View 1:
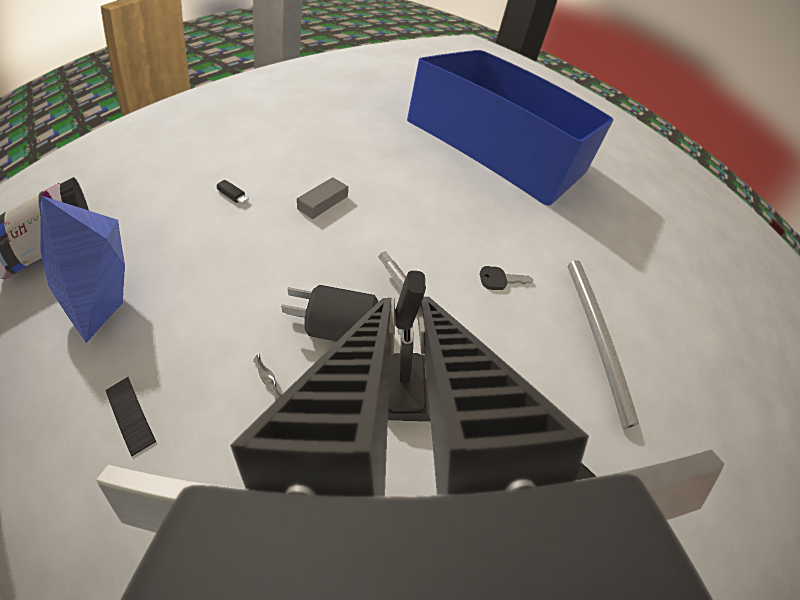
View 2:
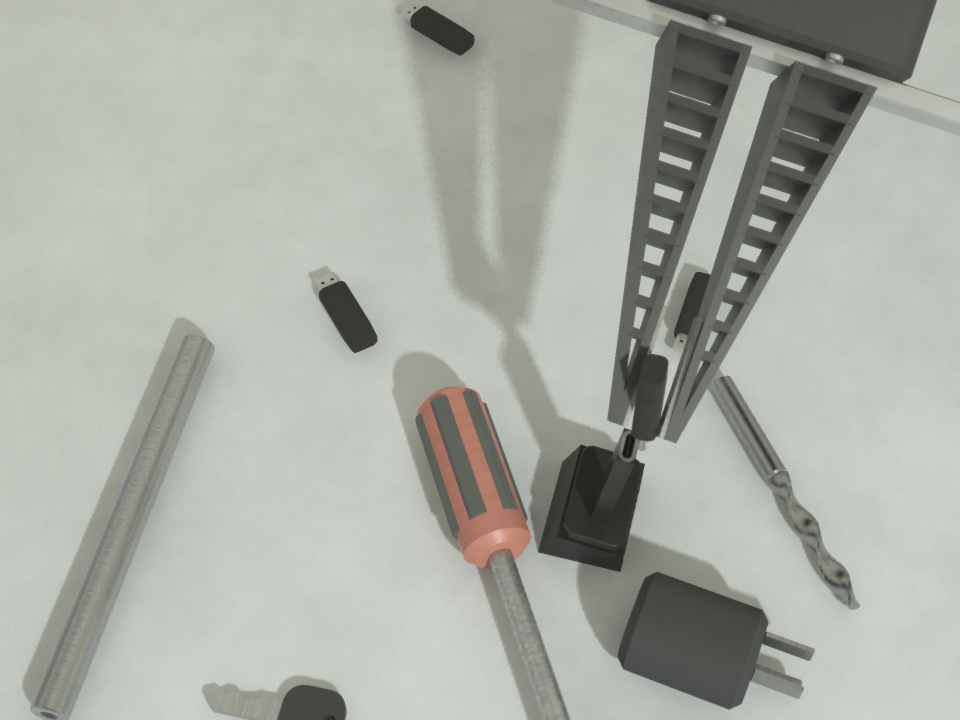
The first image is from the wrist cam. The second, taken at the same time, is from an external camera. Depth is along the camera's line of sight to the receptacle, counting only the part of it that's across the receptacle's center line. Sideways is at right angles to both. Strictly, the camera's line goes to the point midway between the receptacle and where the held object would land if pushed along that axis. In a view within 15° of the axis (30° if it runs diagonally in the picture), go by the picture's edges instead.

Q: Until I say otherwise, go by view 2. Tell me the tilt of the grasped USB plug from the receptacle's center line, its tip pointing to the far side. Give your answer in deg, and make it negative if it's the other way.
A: -1

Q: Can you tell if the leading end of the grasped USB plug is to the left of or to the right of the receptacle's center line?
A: right

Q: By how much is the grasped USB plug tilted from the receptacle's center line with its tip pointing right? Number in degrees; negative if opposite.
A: 9

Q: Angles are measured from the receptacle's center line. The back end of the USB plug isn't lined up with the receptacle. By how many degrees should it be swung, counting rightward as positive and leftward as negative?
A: +9°

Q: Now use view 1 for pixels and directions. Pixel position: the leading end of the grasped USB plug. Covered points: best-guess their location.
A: (400, 327)

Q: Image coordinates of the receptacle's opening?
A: (407, 333)

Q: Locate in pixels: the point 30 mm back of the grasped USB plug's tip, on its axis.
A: (414, 288)

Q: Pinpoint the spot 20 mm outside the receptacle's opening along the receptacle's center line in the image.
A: (409, 307)

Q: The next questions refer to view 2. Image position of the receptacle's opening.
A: (628, 446)

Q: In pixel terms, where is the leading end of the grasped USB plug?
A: (643, 440)

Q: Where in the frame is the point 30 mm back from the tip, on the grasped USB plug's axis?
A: (652, 378)

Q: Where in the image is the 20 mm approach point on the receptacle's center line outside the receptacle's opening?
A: (644, 411)

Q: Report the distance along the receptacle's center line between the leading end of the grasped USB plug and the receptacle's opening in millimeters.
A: 5.4 mm

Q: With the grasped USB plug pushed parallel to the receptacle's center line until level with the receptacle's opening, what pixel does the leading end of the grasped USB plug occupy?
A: (639, 449)

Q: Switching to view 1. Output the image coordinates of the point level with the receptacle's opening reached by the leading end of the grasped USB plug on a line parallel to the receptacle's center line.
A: (400, 333)

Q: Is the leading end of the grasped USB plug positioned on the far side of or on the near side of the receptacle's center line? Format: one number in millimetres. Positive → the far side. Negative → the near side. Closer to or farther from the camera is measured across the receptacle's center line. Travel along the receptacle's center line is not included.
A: -0.2
